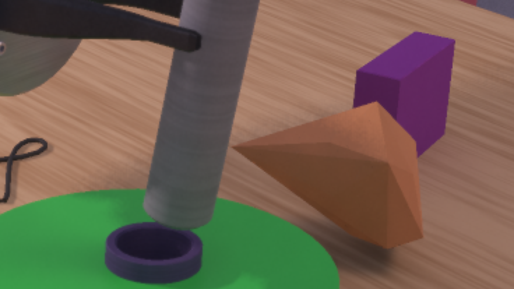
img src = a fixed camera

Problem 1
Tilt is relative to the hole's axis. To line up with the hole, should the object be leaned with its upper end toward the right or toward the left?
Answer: Its upper end should be leaned toward the left.
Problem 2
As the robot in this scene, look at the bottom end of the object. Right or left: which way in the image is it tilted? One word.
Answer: left
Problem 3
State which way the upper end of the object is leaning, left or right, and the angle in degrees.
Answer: Right, 7 degrees
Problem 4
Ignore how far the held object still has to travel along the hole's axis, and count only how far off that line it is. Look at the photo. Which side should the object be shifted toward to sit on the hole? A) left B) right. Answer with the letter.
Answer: A
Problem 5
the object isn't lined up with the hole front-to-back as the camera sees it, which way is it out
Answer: forward, toward the camera
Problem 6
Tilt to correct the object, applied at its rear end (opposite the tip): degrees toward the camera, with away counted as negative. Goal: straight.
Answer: -5°
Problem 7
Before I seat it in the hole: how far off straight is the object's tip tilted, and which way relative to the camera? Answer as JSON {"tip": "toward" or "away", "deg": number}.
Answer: {"tip": "away", "deg": 5}
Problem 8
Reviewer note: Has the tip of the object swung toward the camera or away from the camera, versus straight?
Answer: The tip has swung 5° away from the camera.
